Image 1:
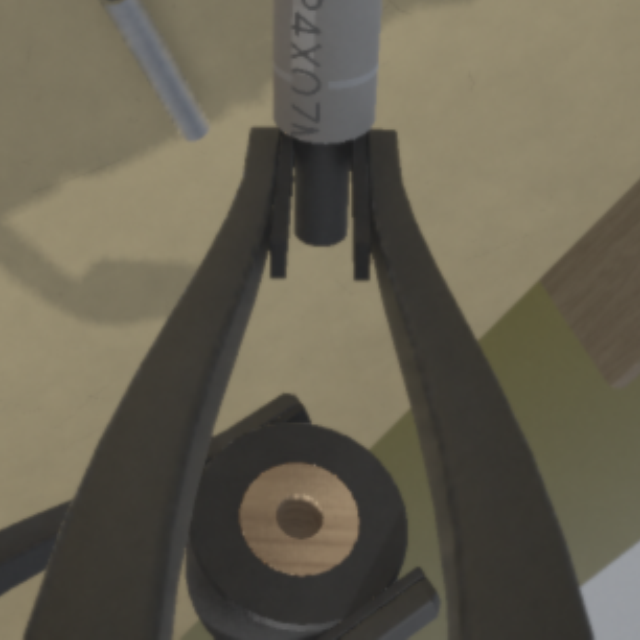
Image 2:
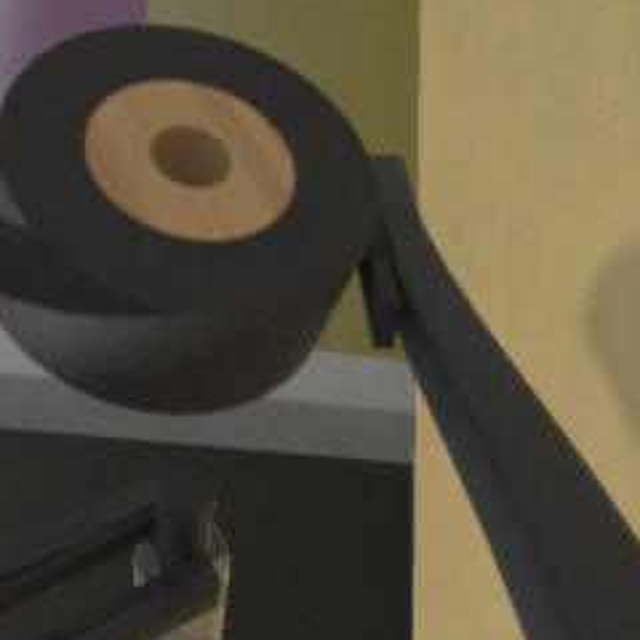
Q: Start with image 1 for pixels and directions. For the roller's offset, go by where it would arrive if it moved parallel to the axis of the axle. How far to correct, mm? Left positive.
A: -3 mm
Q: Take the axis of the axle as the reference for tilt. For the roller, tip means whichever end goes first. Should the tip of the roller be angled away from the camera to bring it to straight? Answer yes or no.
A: yes
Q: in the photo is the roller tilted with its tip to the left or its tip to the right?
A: right
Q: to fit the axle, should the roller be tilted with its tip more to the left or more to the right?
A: left
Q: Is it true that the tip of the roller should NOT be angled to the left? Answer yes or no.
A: no
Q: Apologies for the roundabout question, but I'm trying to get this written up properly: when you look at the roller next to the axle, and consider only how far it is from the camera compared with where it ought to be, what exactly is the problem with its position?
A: It's too close to the camera
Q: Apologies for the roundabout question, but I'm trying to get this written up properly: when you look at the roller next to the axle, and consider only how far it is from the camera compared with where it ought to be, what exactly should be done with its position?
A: Move it farther from the camera
